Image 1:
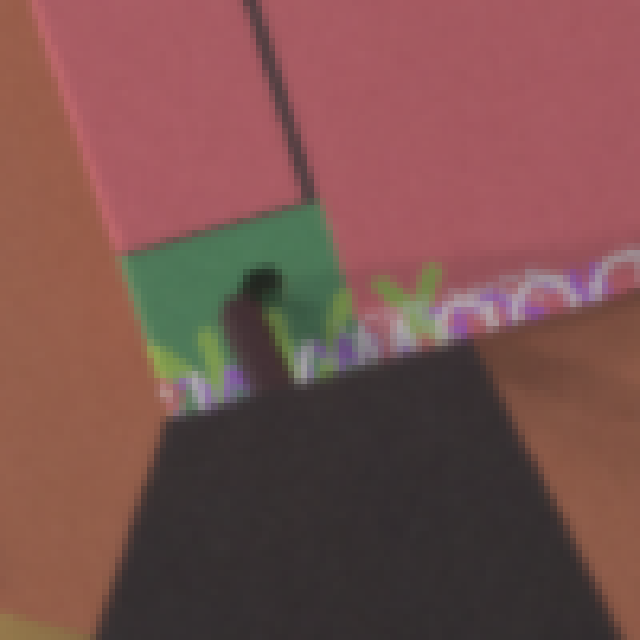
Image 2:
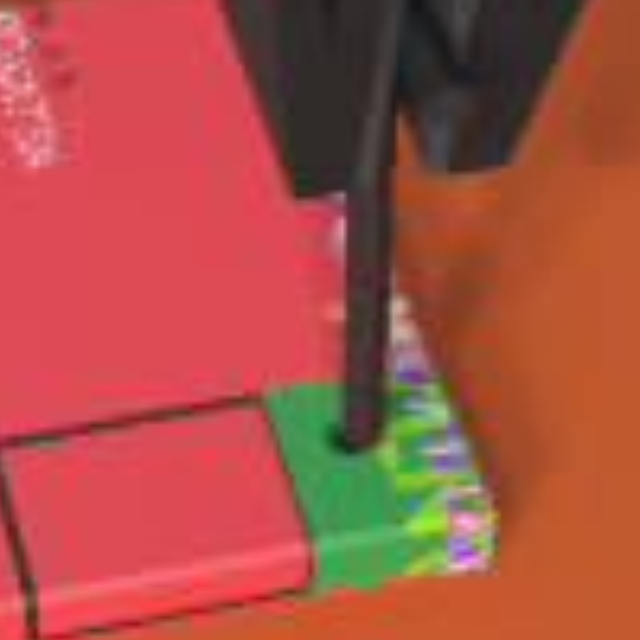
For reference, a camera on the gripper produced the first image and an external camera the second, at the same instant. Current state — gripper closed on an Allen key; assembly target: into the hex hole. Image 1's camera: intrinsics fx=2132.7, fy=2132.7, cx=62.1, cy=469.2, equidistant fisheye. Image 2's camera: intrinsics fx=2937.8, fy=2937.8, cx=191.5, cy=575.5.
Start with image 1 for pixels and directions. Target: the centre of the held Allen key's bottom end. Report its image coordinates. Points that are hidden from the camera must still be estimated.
(239, 312)

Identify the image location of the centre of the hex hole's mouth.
(264, 289)

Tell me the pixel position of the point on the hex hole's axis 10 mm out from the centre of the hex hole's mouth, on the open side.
(274, 350)

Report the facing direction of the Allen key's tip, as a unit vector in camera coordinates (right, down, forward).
[-0.07, -0.41, 0.91]

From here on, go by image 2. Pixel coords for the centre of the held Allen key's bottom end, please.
(363, 437)

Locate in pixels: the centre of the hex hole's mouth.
(350, 435)

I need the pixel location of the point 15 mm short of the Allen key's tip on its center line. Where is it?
(368, 276)

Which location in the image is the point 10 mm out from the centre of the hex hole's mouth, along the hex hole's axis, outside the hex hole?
(361, 342)

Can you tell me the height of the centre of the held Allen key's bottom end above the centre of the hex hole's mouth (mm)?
2.1

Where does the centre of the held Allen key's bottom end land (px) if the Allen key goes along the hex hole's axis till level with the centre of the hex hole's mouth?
(361, 456)

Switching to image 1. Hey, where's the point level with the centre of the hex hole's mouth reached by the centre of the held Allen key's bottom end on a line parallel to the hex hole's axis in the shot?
(238, 300)

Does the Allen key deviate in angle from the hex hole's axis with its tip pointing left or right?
left

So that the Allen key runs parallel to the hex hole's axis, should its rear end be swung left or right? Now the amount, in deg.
6° left

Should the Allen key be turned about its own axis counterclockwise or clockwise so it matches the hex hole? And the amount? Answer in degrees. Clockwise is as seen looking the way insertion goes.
Can't tell exactly from this view: somewhere between 27° clockwise and 8° counterclockwise. A closer look or another angle would help.
